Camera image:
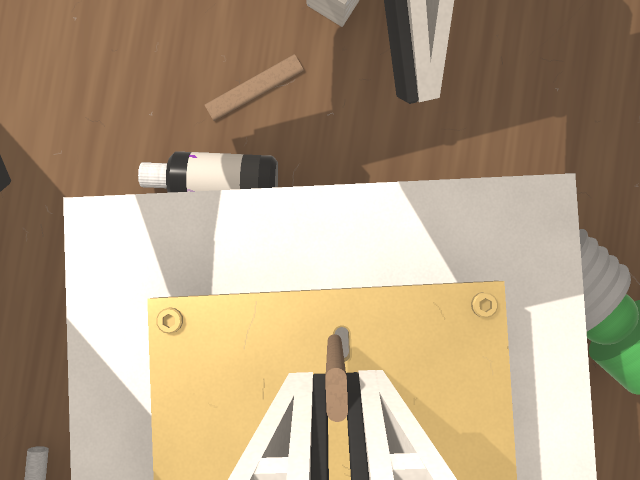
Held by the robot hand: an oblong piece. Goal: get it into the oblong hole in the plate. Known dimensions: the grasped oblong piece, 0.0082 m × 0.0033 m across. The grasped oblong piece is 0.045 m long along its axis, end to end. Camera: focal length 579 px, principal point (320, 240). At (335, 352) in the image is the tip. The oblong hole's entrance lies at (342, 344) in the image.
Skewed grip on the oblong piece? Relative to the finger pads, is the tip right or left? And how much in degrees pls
0°

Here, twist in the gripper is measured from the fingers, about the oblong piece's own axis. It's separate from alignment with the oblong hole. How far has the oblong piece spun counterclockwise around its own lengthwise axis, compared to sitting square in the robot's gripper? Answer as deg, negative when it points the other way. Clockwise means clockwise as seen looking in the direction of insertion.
0

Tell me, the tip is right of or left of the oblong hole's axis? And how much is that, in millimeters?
left, 2.1 mm

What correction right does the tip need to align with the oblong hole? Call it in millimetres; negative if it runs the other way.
2.1

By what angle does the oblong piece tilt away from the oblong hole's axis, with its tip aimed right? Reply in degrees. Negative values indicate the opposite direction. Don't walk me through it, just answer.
1

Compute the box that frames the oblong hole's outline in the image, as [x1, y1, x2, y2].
[334, 327, 350, 362]

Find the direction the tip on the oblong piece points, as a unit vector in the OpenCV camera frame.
[0.02, 0.05, 1.00]

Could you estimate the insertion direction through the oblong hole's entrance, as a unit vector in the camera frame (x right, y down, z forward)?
[-0.01, 0.05, 1.00]

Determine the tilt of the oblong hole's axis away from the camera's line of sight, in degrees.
8°

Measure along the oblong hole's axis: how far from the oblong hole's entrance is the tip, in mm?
Hard to tell from nearly end-on: roughly 0 to 13 mm. A look from the side would help.

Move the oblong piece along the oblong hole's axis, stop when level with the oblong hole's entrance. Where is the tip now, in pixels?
(333, 347)

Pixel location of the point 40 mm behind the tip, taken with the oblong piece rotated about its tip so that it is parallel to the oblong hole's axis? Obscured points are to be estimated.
(342, 388)

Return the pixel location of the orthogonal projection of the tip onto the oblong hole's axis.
(344, 349)
